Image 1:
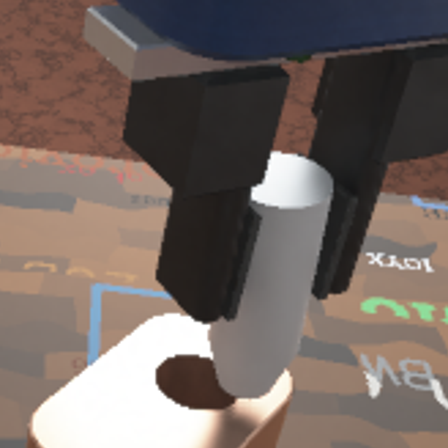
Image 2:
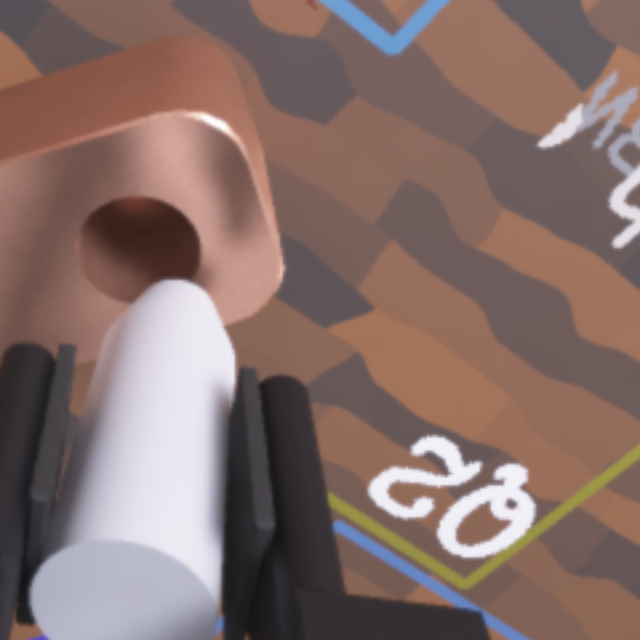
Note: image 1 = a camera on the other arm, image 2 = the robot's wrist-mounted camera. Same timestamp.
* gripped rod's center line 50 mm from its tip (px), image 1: (280, 187)
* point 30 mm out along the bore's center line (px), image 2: (127, 379)
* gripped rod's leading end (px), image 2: (176, 312)
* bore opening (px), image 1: (197, 381)

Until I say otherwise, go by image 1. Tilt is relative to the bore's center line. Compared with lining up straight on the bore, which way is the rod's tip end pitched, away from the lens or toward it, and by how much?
Away from the lens, 4°

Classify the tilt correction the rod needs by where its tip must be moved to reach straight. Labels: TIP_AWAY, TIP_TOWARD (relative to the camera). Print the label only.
TIP_TOWARD
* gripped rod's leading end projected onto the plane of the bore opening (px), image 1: (241, 395)
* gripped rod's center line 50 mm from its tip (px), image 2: (126, 594)
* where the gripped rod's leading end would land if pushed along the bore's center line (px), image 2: (176, 296)
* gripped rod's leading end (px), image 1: (245, 380)
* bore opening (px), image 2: (138, 251)
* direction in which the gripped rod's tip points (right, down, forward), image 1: [0.00, 0.78, 0.63]

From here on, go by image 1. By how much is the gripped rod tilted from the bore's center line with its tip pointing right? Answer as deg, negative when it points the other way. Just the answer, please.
4

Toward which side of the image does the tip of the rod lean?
Right

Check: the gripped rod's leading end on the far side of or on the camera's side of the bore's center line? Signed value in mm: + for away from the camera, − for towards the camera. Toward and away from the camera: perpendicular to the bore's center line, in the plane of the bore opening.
-0.6

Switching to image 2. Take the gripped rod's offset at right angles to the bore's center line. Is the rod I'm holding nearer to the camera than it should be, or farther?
It's farther than it should be.

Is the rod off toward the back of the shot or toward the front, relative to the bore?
Toward the back

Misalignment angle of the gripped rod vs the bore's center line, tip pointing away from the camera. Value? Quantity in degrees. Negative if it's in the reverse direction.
0

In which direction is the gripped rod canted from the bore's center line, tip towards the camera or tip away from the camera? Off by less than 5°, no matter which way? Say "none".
none
